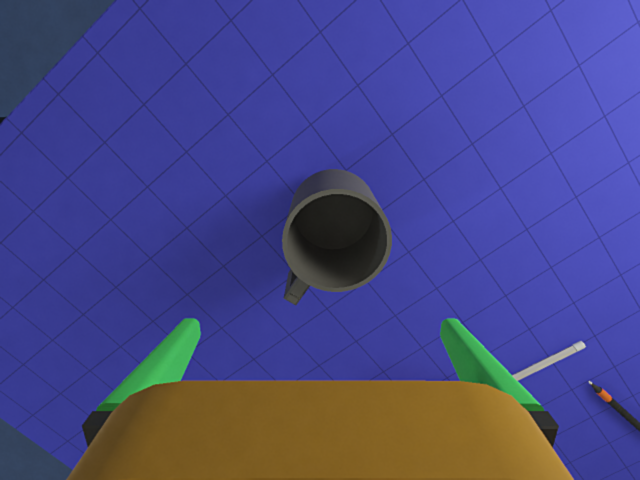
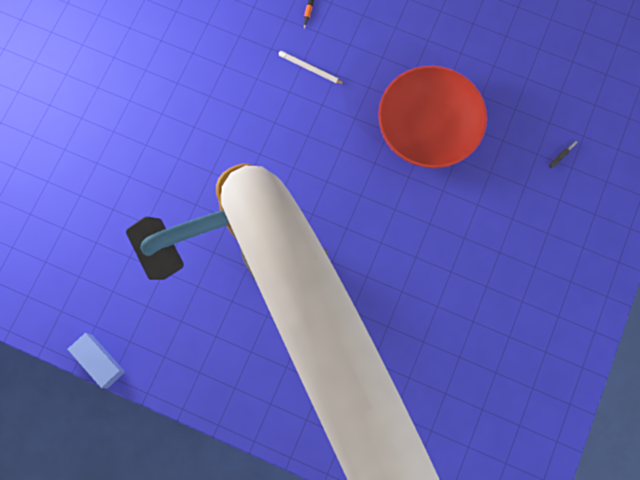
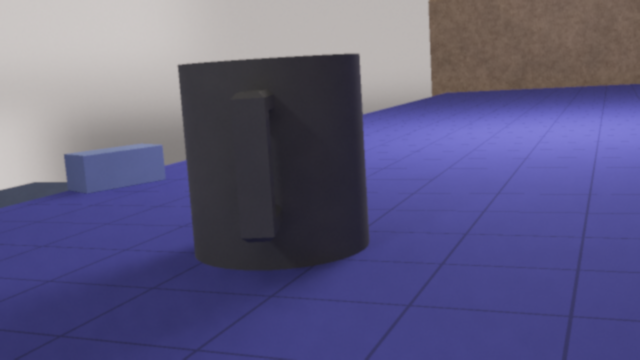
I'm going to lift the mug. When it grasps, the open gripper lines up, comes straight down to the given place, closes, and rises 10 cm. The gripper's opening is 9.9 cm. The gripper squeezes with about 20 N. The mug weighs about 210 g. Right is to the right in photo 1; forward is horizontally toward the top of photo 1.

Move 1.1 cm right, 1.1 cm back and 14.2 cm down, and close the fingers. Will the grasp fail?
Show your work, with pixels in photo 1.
Open fingertips: (270, 238) and (398, 238)
Their height above the table: 6.3 cm
Way in: clear.
The fingers overlap it by 2.1 cm from their tips.
Width at the pads: 7.8 cm
Once gripped, the pads press on it head-on.
Weight: about 210 g
Center of mass: (330, 228), 0.2 cm horizontally from the middle of where it's gripped
The pads can hold that.
Answer: No
